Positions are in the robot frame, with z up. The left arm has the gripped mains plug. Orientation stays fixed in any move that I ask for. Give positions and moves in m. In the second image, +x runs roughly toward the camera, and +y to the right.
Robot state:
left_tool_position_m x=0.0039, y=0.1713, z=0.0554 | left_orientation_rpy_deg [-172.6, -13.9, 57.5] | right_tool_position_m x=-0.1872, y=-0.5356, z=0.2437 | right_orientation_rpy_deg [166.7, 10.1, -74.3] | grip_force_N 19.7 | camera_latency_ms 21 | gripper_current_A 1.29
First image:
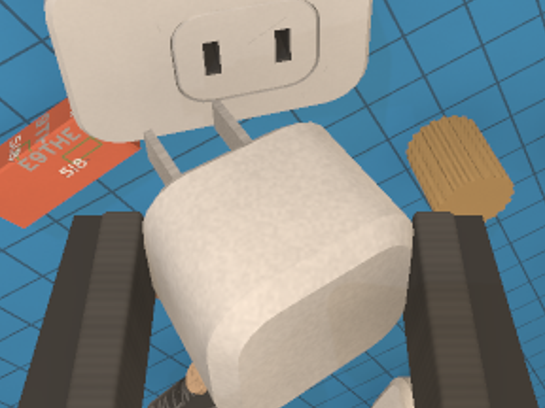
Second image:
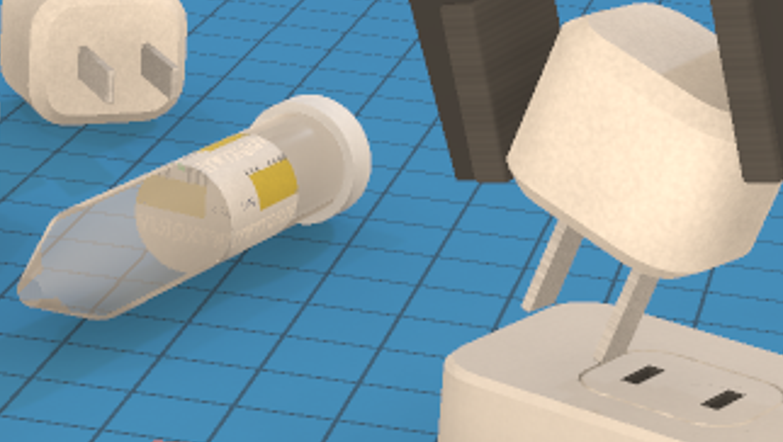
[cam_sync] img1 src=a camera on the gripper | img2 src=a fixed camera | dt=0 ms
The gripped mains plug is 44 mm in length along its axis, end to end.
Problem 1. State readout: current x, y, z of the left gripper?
x=0.0039, y=0.1713, z=0.0554
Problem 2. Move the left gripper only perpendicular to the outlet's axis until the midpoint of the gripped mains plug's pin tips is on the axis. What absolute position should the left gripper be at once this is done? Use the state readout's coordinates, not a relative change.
x=0.0035, y=0.1870, z=0.0554
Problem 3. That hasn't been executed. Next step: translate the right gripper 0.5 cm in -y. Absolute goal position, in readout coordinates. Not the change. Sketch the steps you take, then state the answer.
Now at x=-0.1872, y=-0.5356, z=0.2437
Move by x=0.0000, y=-0.0050, z=0.0000
x: -0.1872 + 0.0000 = -0.1872
y: -0.5356 - 0.0050 = -0.5406
z: 0.2437 + 0.0000 = 0.2437
Answer: x=-0.1872, y=-0.5406, z=0.2437
